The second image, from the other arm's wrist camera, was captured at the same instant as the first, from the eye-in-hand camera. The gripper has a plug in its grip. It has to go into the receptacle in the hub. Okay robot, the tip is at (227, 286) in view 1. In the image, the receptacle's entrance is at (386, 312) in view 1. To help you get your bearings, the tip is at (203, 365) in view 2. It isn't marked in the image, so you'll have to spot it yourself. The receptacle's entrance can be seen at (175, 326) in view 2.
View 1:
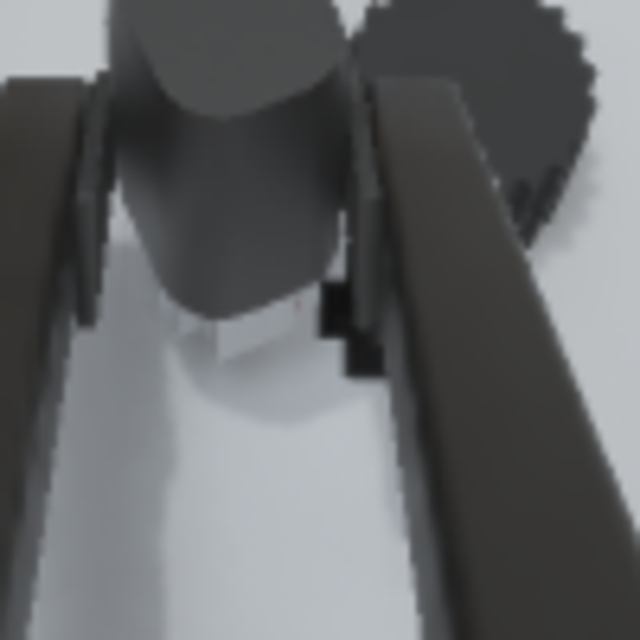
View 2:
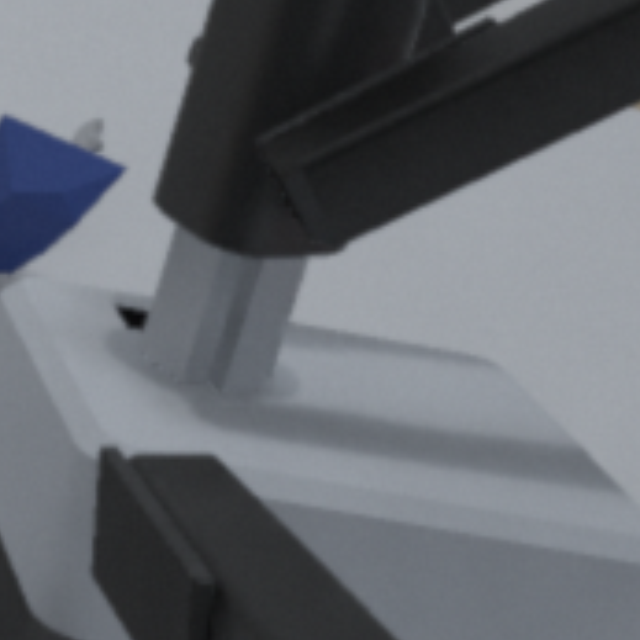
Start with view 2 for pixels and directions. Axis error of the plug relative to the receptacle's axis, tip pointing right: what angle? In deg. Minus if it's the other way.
-1
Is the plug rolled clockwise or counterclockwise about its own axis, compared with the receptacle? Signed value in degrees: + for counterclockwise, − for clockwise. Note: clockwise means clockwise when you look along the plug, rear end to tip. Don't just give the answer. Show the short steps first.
Across its tip, its midline runs from (175, 344) to (233, 387)
Matched to the receptacle, that would run from (193, 345) to (214, 385)
So it's rolled about 27° counterclockwise
=> 27
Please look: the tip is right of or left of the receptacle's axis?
right
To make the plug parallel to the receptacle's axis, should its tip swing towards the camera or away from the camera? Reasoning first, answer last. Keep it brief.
If it were straight, the plug would be seen about 72° from end-on
It's seen about 68° from end-on
Its rear end leans 72 - 68 = 4° towards the camera, so its tip points away from the camera
=> towards
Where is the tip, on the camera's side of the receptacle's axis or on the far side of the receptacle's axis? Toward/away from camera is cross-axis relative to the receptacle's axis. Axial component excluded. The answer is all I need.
camera's side
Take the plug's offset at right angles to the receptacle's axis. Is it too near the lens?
Yes
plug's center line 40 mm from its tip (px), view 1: (228, 48)
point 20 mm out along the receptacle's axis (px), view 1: (420, 208)
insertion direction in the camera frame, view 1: [-0.11, 0.59, 0.80]
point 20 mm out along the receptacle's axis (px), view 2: (226, 143)
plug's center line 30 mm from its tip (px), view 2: (292, 82)
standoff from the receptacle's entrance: 1.0 mm
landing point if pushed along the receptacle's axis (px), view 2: (201, 374)
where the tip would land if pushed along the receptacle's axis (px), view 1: (226, 291)
